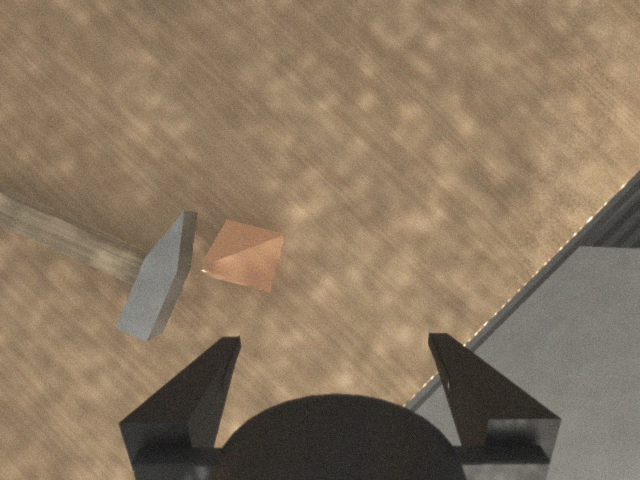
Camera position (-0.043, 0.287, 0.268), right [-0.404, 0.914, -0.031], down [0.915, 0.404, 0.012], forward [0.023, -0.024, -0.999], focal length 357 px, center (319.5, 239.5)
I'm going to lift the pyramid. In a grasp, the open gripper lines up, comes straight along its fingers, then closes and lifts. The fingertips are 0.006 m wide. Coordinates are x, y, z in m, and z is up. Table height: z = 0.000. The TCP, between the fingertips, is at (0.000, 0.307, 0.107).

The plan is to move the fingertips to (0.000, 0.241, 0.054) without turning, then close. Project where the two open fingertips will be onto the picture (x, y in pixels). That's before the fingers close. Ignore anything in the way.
(163, 271) and (303, 268)

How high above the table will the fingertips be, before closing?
0.054 m

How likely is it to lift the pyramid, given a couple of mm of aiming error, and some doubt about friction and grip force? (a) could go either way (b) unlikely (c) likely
c

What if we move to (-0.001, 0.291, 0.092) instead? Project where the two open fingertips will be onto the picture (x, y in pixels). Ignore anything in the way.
(220, 317) and (390, 314)

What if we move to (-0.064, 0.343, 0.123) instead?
(373, 246) and (588, 240)

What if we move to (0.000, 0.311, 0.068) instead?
(263, 323) and (415, 320)

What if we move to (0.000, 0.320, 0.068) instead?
(277, 330) and (429, 327)

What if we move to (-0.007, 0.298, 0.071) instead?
(246, 304) and (400, 301)

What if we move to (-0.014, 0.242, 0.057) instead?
(171, 252) and (312, 248)
